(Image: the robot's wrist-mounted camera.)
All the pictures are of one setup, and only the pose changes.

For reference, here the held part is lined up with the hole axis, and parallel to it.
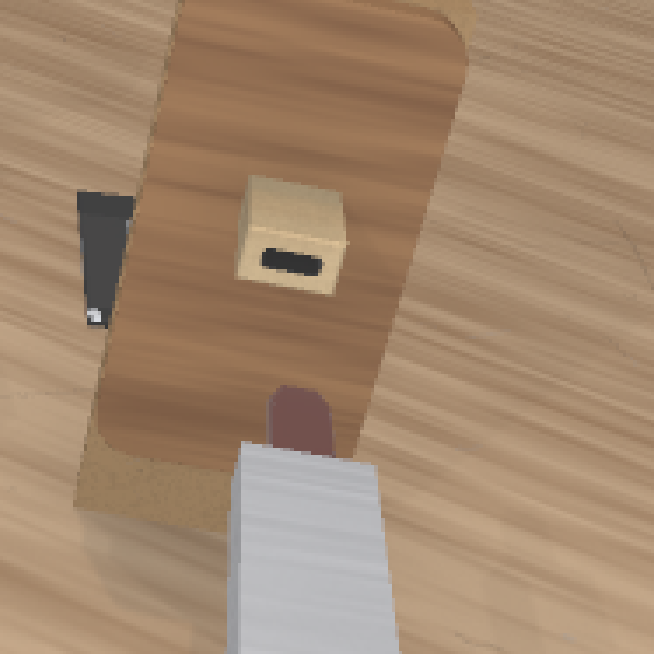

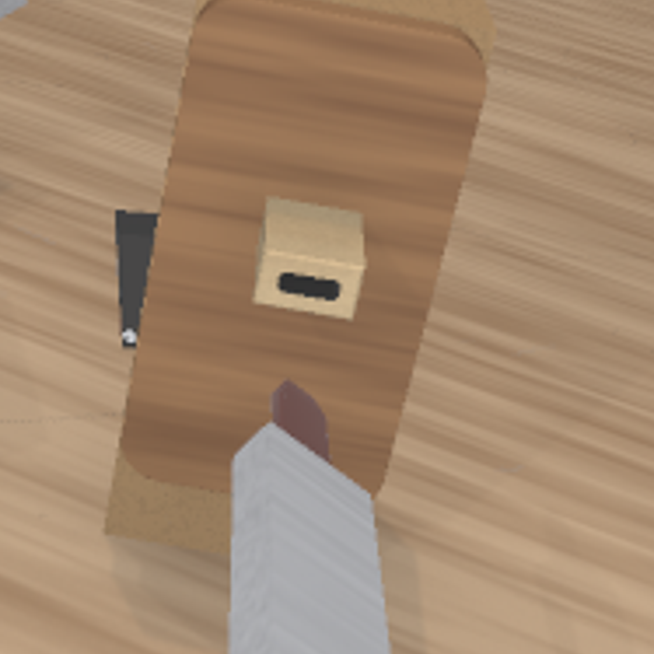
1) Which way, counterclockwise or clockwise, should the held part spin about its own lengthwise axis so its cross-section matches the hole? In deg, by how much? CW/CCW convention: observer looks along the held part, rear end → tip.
counterclockwise, 31°
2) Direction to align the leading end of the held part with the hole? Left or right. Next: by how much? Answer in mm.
right, 1.1 mm
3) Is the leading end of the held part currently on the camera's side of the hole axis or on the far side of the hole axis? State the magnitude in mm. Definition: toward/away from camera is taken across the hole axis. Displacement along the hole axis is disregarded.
camera's side, 1.0 mm
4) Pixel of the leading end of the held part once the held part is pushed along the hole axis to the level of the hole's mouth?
x=299, y=279
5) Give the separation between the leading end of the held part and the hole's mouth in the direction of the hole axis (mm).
22.8 mm

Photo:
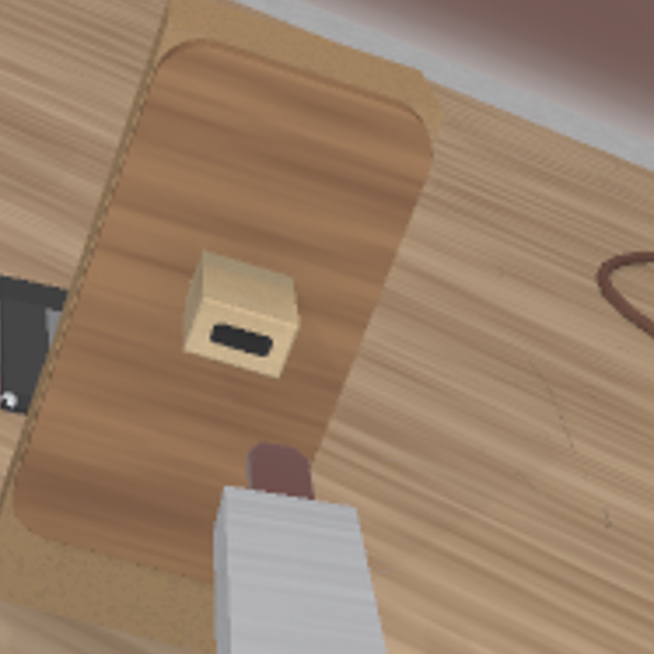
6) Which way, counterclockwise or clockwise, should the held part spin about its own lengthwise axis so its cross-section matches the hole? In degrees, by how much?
clockwise, 7°
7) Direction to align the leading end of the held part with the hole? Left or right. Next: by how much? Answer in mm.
left, 2.9 mm
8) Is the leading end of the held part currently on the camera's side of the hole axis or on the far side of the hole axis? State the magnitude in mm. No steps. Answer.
far side, 1.9 mm
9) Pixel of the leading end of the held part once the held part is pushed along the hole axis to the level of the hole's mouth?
x=266, y=352
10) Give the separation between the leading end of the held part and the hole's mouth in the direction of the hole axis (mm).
21.1 mm

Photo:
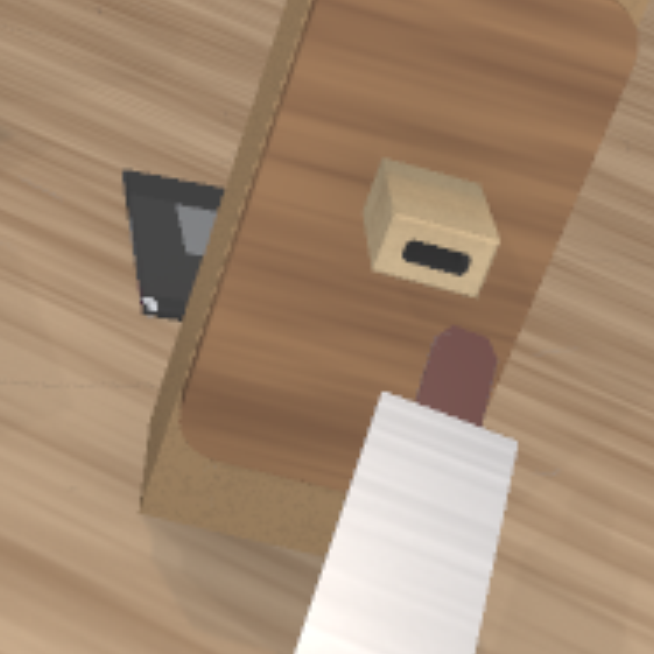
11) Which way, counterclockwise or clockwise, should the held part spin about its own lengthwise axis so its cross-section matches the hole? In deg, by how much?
clockwise, 4°
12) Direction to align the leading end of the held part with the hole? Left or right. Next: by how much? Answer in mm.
left, 1.2 mm
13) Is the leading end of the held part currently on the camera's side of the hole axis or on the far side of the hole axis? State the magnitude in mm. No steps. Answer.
far side, 0.8 mm
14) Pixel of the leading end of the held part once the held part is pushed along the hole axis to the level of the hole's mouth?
x=449, y=260
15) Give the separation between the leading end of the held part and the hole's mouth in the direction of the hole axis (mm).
14.5 mm

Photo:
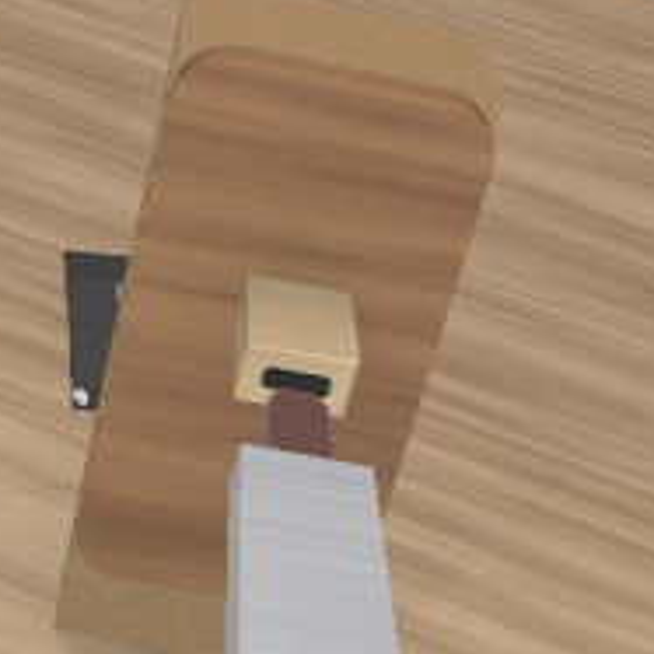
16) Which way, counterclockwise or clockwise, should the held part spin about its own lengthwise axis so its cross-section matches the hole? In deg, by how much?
counterclockwise, 1°
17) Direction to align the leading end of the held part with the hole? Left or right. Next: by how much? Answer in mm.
right, 0.1 mm
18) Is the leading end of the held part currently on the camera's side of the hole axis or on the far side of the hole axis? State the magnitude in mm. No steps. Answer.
camera's side, 2.0 mm
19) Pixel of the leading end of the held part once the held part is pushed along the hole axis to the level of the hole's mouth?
x=294, y=366
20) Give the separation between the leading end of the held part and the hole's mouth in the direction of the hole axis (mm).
5.0 mm
